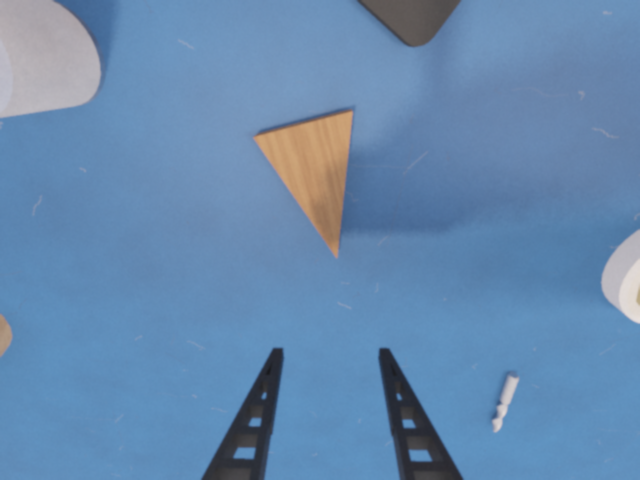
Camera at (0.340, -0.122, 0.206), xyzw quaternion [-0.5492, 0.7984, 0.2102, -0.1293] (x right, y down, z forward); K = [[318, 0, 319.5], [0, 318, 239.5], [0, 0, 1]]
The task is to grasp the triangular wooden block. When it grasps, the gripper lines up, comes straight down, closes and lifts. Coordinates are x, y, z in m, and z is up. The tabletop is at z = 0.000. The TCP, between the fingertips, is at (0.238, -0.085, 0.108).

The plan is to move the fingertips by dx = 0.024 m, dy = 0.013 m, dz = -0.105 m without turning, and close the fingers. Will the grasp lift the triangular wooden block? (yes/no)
no
